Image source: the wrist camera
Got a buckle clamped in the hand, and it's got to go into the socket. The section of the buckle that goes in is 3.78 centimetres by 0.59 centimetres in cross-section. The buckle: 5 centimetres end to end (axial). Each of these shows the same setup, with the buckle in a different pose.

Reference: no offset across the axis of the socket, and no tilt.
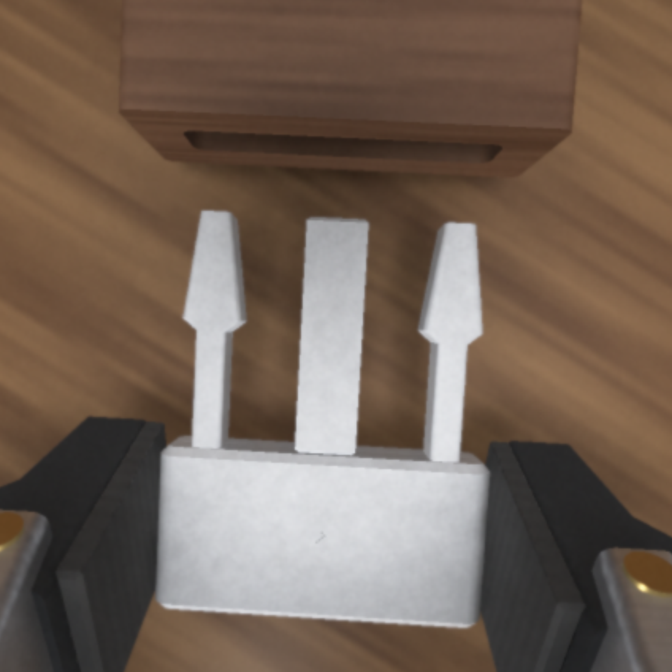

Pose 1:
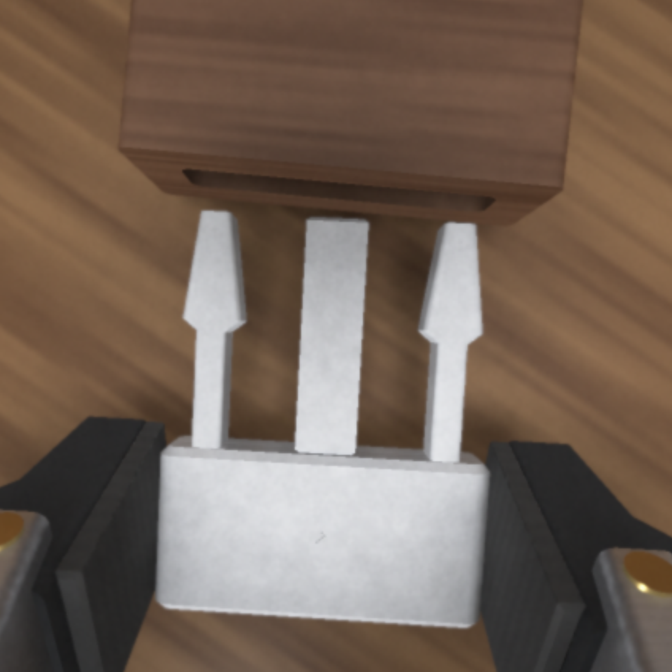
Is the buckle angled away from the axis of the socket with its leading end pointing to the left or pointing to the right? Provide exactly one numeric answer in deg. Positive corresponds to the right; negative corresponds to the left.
-3

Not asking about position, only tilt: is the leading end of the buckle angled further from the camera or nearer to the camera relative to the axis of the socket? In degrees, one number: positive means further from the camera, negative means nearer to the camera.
-2

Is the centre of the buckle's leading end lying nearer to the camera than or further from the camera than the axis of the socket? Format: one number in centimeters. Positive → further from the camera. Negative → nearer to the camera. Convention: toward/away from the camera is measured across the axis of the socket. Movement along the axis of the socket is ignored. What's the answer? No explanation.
-0.04

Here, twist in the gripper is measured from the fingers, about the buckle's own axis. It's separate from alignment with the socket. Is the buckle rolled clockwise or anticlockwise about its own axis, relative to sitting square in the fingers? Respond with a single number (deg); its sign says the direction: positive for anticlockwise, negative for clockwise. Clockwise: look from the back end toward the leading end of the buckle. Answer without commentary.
0

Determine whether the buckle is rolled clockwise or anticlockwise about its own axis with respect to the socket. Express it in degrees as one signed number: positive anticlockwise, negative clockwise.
0

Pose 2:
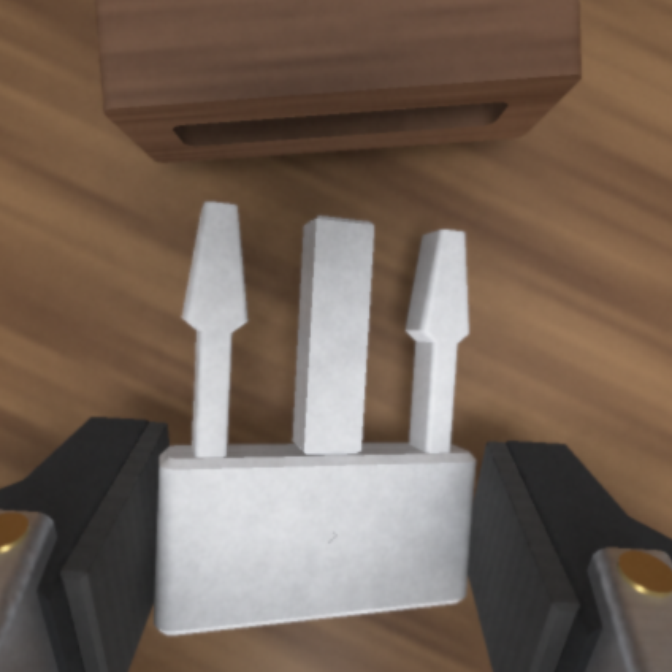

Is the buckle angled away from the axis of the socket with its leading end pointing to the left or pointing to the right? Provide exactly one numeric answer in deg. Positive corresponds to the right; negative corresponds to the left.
7

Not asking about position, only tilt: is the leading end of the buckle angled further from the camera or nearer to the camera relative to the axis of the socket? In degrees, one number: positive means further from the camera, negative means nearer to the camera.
0

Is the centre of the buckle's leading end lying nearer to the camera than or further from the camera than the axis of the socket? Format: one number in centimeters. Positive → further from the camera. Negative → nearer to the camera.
0.30

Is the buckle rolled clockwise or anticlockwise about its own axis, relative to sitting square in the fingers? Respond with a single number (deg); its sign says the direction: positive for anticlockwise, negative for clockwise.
-18

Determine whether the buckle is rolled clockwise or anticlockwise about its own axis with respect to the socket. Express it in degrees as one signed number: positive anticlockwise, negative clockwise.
-18

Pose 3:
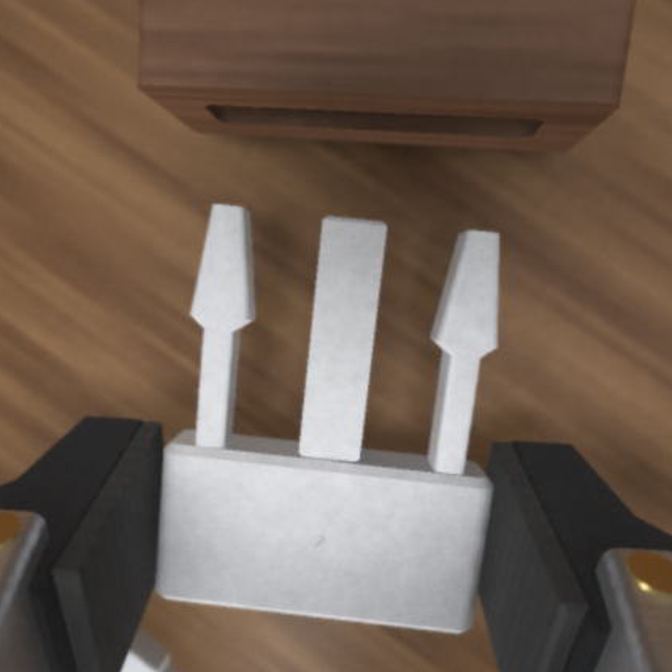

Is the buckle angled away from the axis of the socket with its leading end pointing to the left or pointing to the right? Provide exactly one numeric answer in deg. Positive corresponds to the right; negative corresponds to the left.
1

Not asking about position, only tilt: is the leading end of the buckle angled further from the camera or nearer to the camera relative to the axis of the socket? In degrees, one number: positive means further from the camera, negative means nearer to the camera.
0

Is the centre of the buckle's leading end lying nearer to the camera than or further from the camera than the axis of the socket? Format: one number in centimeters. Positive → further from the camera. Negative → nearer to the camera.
-0.05

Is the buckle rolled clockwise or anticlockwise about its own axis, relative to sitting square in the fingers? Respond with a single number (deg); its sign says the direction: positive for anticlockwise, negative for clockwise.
0

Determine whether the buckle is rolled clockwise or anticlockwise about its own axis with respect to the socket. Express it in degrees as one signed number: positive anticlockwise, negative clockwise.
-7
